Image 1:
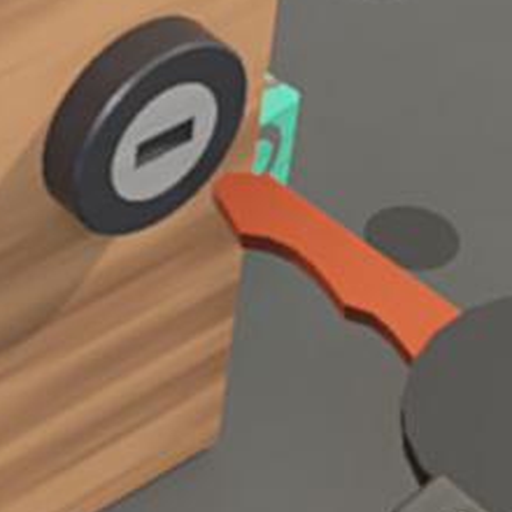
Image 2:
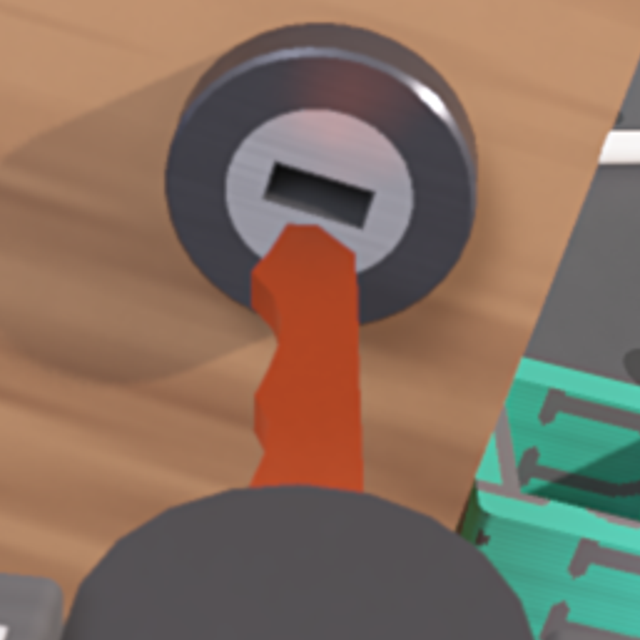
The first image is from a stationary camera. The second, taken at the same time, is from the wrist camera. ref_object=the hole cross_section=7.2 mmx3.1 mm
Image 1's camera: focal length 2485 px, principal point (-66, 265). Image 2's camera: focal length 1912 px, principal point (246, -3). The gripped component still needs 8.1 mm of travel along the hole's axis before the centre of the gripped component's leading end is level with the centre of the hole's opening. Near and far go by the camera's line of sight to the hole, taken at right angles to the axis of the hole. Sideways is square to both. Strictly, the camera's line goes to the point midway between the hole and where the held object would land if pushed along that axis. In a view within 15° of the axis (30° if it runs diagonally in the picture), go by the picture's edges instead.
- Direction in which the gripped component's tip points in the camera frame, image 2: [0.03, -0.46, 0.89]
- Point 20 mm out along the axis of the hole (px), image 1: (314, 263)
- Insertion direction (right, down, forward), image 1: [-0.60, -0.55, 0.57]

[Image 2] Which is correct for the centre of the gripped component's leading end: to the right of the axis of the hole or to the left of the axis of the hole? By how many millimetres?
Left, 0.5 mm

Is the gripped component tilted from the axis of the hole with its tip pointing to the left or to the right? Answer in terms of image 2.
Left

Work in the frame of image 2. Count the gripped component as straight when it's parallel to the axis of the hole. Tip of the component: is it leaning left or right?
Left.
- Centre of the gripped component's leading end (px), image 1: (219, 186)
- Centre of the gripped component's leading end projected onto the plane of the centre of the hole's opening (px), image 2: (313, 183)
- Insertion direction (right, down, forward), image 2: [0.12, -0.36, 0.93]
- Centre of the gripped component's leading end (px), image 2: (301, 240)
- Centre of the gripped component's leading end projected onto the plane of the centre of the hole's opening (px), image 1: (159, 139)
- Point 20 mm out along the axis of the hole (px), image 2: (288, 352)
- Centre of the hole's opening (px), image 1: (164, 142)

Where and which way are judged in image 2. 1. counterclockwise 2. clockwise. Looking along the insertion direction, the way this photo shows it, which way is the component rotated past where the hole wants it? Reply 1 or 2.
1

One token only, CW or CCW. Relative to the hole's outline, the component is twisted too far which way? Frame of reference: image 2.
CCW

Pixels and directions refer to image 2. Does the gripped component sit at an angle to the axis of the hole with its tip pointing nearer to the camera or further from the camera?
Nearer

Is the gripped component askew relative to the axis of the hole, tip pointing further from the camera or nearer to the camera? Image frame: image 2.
Nearer
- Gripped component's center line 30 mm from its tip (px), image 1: (483, 379)
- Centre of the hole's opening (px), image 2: (318, 195)
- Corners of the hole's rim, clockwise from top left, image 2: (274, 160), (376, 191), (362, 230), (261, 199)

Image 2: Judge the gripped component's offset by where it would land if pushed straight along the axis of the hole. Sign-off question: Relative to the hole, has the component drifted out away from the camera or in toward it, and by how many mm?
In toward the camera, 0.8 mm
